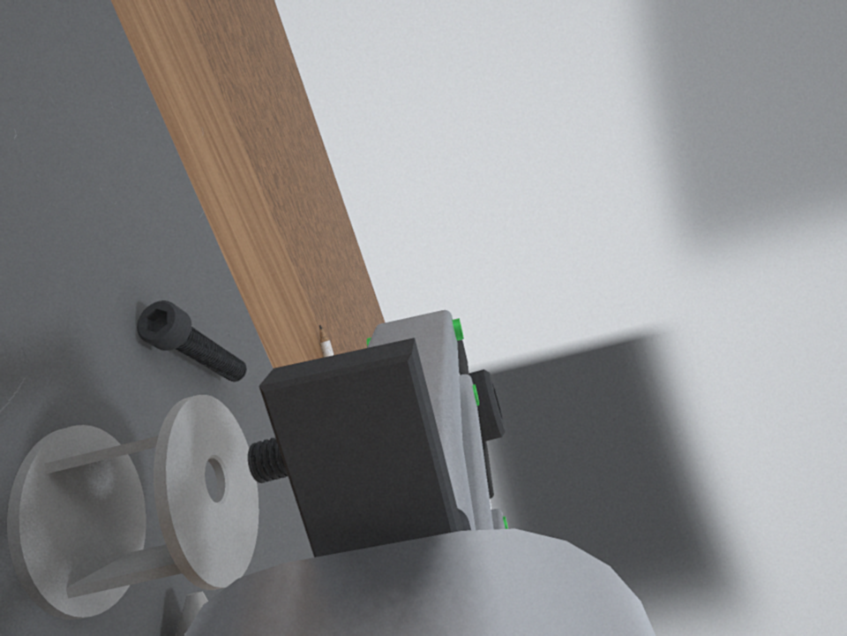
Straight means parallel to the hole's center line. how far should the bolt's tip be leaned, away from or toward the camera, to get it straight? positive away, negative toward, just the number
-3°

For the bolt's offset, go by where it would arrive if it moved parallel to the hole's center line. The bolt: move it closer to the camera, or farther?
Farther

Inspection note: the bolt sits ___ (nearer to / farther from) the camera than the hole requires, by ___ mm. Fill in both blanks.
Nearer to, 10 mm

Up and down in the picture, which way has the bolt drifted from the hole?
Up

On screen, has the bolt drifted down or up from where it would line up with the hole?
Up
